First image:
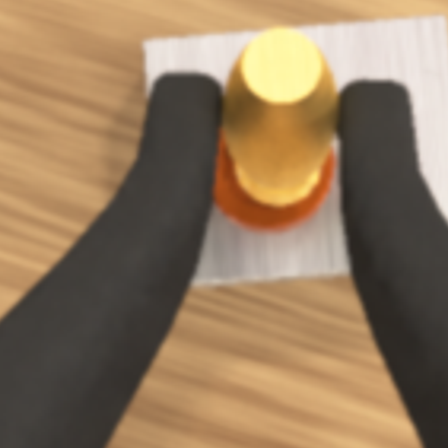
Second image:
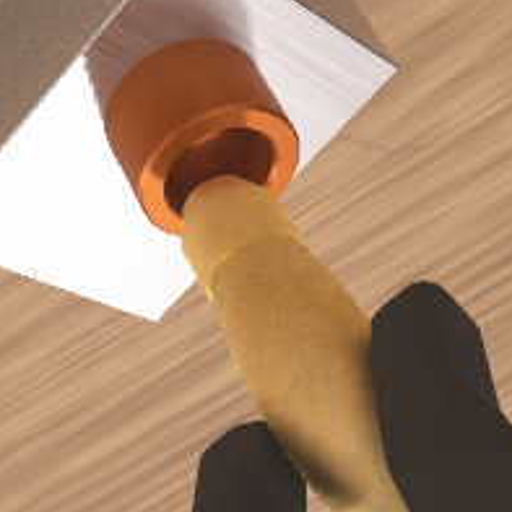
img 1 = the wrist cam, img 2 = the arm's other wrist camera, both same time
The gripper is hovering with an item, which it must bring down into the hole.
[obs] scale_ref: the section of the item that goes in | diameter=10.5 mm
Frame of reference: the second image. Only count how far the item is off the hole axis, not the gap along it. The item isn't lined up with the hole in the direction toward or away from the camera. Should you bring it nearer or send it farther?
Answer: Farther

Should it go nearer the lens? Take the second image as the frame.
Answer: No

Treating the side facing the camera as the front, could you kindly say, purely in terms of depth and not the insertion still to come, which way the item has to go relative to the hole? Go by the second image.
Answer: Toward the back

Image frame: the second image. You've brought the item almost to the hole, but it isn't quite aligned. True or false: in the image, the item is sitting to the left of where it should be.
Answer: True

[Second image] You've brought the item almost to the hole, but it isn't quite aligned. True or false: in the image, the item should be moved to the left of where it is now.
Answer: False

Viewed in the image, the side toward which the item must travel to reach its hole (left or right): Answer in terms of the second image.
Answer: Right

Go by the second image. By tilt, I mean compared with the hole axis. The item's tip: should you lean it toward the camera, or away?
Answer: away

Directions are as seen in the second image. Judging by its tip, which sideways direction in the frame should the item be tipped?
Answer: Right
